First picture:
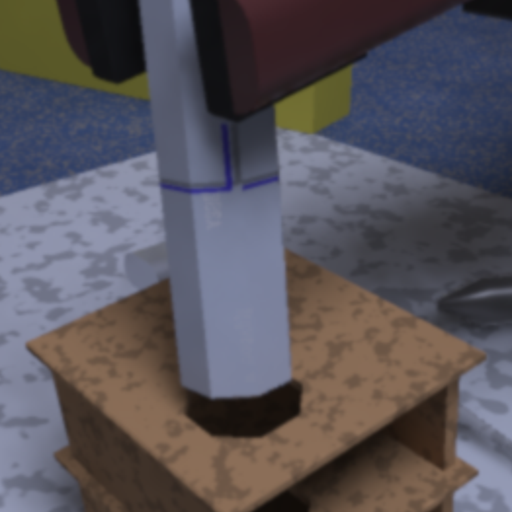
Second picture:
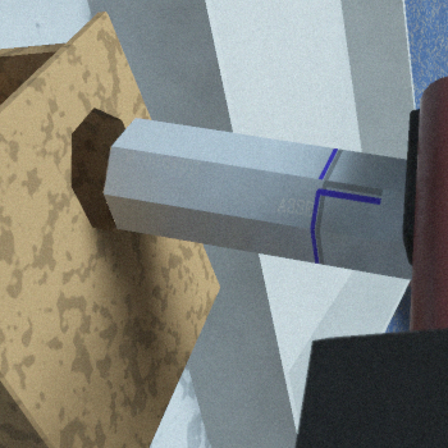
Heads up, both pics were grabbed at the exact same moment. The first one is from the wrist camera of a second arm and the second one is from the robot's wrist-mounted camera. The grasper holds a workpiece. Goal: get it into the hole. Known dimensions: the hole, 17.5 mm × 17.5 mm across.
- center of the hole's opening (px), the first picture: [244, 399]
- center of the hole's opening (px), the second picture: [107, 171]
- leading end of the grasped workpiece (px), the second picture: [136, 175]
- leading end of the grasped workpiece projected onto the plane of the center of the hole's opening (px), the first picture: [240, 396]
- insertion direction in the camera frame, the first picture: [0.06, 0.84, 0.54]

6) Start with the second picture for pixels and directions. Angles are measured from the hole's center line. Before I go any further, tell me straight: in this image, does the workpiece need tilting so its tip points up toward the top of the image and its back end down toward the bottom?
No

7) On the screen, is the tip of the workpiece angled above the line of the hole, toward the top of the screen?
Yes
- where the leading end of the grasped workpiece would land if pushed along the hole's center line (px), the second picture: [110, 176]
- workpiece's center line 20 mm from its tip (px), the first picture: [226, 248]
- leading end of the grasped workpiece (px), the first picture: [237, 375]

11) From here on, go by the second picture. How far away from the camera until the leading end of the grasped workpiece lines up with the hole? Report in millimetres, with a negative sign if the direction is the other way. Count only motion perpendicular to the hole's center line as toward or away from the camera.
-0.6

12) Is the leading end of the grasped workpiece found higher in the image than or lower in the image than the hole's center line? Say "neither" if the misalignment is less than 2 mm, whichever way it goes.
neither

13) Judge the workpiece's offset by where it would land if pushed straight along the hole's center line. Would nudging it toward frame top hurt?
No
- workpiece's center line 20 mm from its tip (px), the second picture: [264, 195]
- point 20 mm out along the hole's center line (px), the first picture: [232, 288]

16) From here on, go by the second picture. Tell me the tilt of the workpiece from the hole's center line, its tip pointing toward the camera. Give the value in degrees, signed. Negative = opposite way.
-2
